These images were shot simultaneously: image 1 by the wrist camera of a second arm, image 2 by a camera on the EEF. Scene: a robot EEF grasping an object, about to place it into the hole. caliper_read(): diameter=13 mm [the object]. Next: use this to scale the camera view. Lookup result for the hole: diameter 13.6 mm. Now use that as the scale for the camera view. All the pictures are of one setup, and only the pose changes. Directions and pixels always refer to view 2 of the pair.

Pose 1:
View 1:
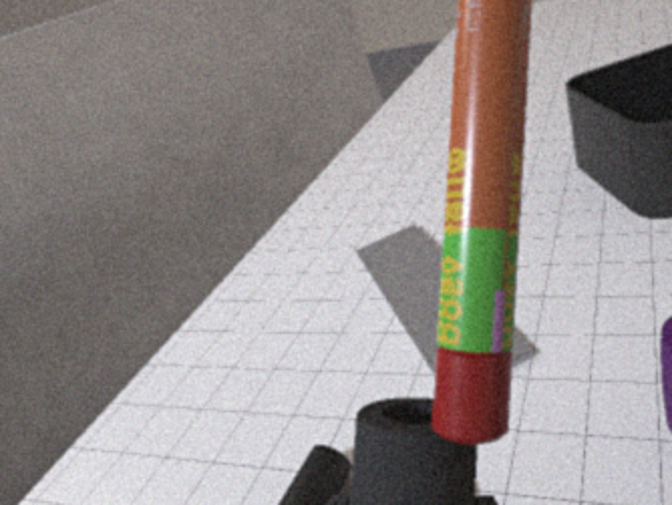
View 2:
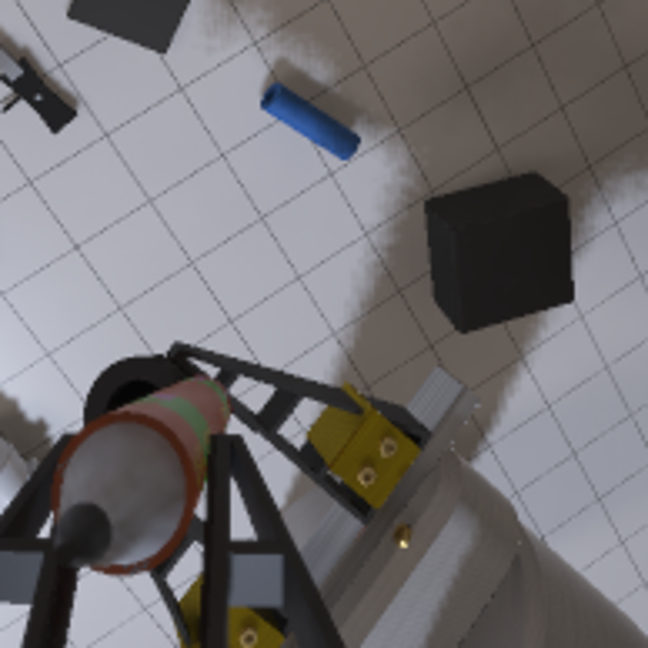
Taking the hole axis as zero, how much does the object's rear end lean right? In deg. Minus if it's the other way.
0
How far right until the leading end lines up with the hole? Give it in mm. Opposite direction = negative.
-14
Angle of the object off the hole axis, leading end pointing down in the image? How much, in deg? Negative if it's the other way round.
0

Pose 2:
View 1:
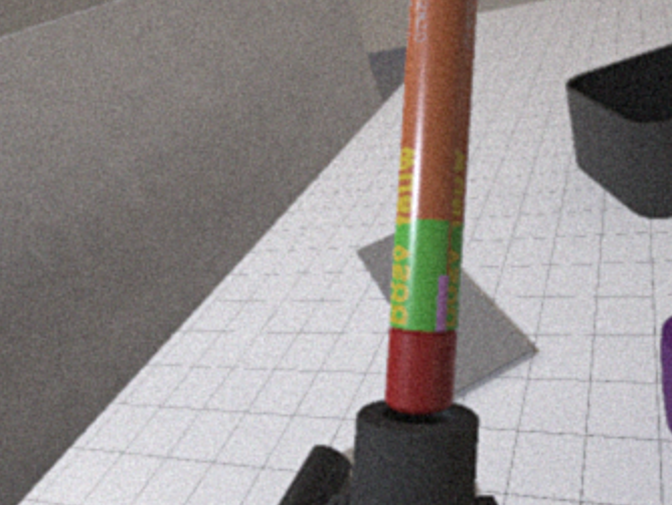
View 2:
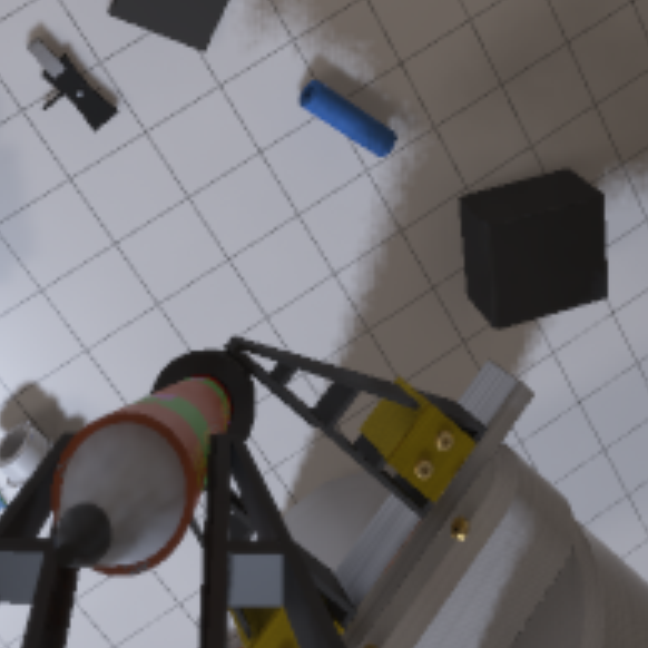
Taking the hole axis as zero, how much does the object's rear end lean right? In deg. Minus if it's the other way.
0
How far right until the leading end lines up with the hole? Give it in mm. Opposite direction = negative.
0
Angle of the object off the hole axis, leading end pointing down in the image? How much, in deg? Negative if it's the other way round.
0

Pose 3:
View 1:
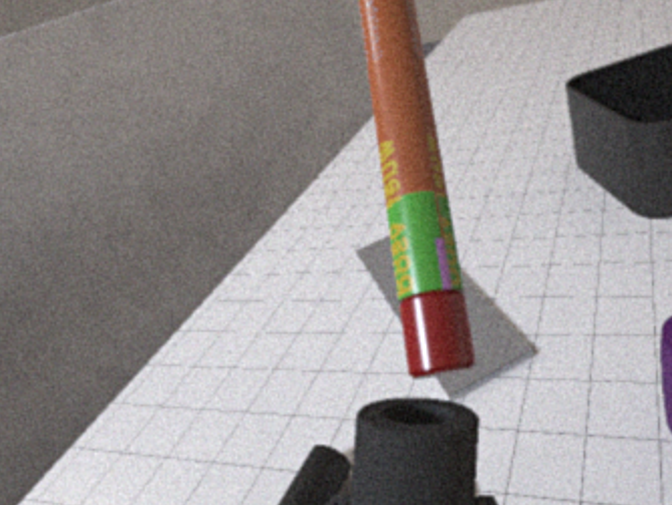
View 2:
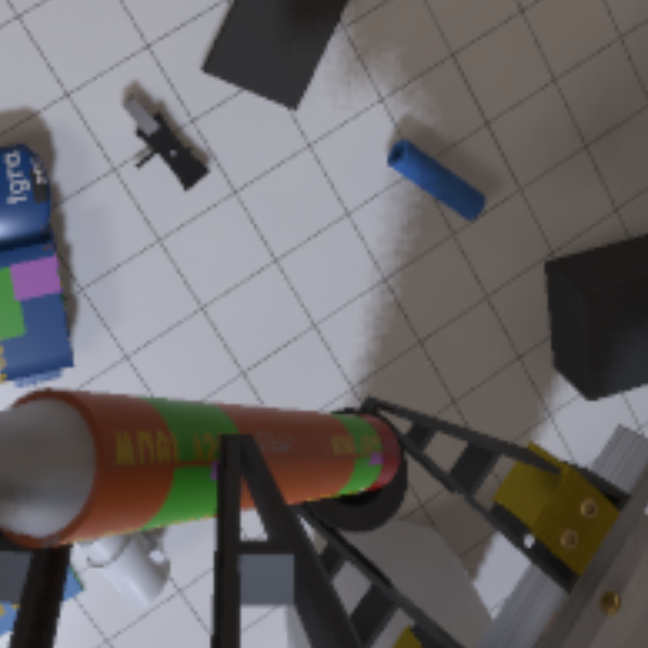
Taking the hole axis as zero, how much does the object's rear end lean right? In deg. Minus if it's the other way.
-20
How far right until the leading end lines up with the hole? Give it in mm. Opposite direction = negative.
-3
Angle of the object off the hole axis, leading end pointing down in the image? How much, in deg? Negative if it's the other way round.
0

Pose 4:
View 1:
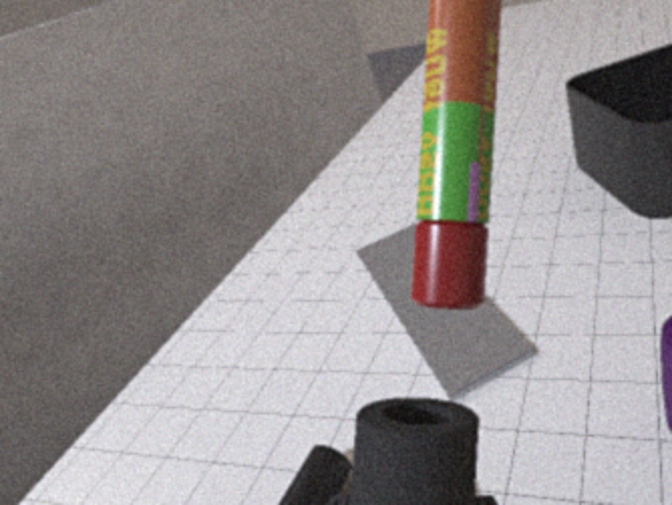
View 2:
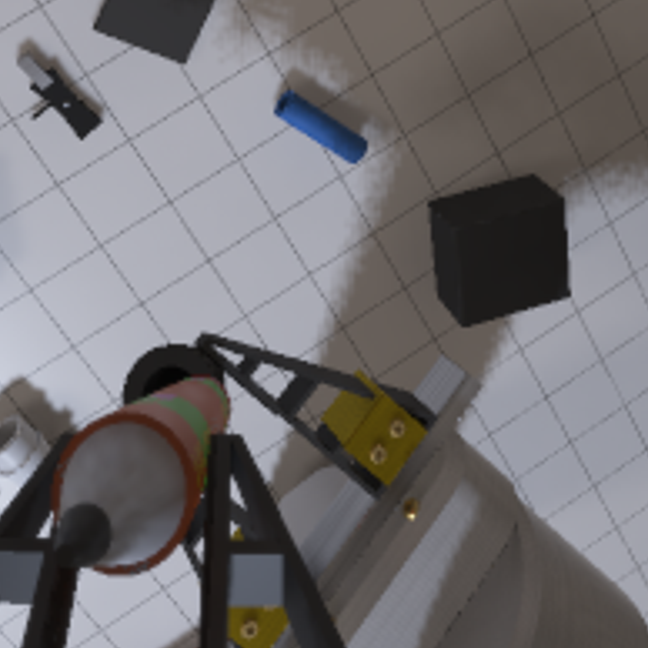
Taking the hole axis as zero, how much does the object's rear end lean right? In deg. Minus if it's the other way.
0
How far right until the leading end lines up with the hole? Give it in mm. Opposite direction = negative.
-8
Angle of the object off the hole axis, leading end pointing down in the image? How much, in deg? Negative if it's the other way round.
0

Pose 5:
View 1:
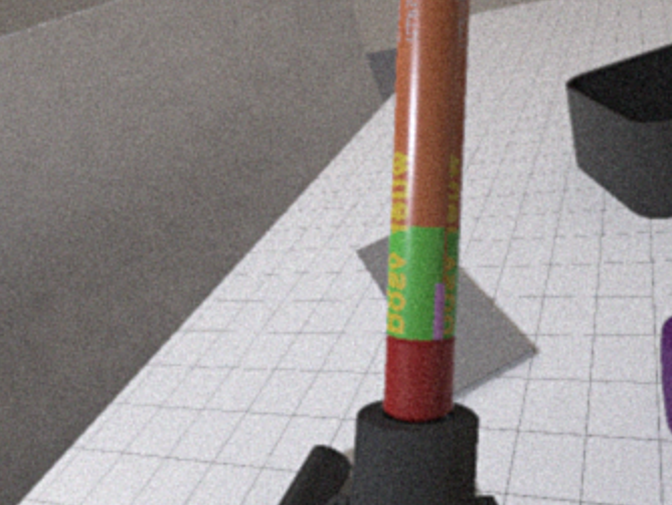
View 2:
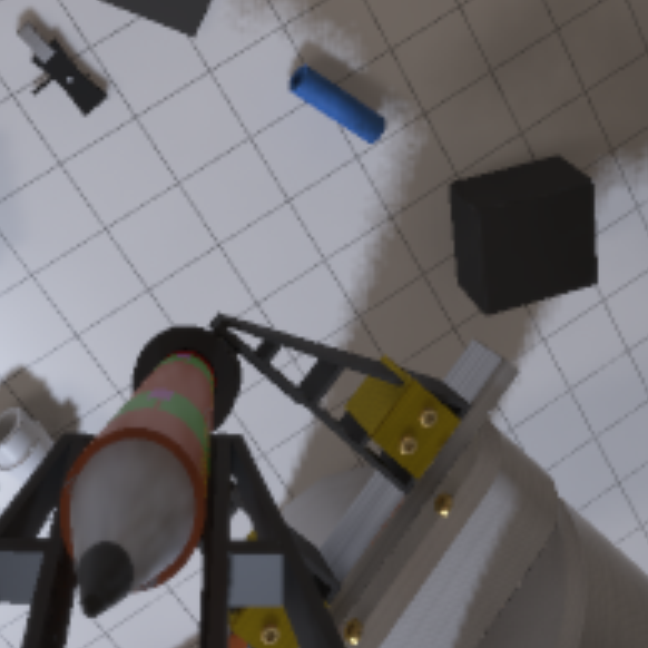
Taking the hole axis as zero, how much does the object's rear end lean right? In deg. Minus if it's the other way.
2
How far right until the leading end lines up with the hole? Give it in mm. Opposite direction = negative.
0
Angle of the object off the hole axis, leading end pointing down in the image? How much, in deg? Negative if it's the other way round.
-3
